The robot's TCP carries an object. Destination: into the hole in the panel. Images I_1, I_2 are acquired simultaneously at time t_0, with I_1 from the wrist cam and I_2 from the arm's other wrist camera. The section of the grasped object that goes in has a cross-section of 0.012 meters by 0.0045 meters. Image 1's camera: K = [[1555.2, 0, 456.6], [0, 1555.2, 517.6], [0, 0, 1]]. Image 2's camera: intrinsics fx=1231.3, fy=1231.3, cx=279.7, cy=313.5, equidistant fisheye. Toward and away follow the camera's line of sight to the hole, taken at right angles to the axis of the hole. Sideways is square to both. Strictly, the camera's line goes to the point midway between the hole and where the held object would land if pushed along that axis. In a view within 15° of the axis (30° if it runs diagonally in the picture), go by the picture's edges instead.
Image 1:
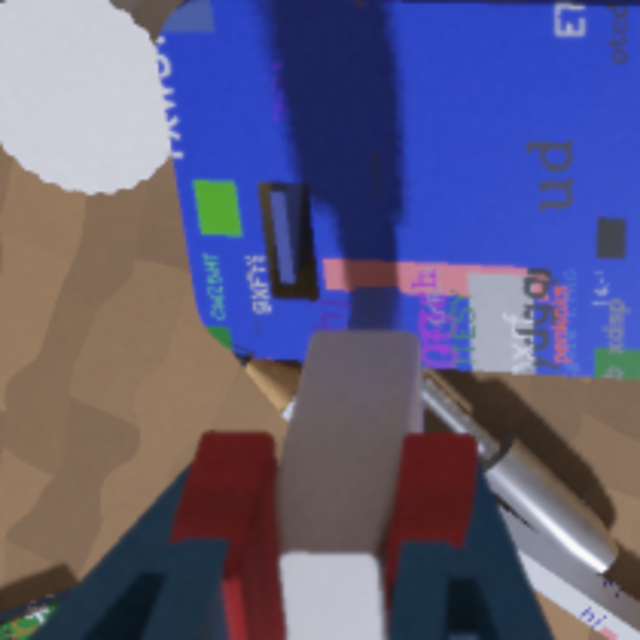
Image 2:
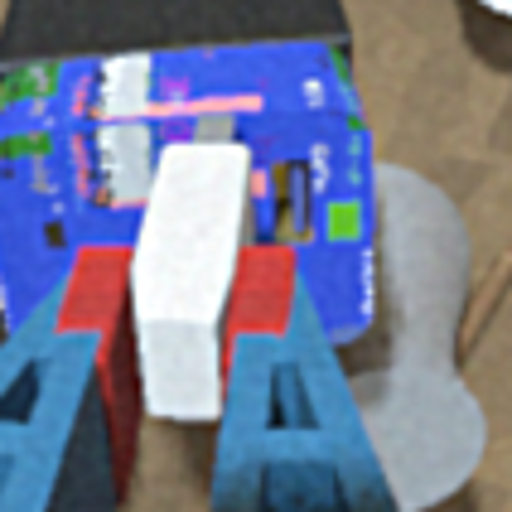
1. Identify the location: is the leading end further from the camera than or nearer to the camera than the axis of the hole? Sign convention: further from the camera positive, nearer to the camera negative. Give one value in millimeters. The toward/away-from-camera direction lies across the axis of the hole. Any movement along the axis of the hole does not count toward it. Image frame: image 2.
-9.5

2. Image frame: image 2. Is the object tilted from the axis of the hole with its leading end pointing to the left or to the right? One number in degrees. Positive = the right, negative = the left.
+7

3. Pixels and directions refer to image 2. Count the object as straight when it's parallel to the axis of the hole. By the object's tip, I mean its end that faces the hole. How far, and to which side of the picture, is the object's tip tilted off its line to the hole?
7° to the right

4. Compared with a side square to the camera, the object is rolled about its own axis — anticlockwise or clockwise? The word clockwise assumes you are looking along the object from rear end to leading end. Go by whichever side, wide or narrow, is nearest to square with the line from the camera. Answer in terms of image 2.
Anticlockwise
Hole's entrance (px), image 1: (289, 242)
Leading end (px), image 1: (380, 340)
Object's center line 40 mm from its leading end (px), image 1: (336, 598)
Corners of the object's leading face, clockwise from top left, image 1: (354, 285), (401, 285), (406, 393), (361, 392)
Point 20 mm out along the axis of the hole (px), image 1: (229, 347)
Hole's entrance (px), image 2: (292, 203)
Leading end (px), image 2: (219, 155)
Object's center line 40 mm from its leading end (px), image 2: (182, 356)
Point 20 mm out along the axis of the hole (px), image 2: (308, 290)
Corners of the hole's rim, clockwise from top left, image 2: (270, 161), (310, 158), (313, 242), (274, 245)
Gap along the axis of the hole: 2.4 mm
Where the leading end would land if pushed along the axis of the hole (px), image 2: (218, 146)
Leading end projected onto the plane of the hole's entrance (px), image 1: (386, 328)
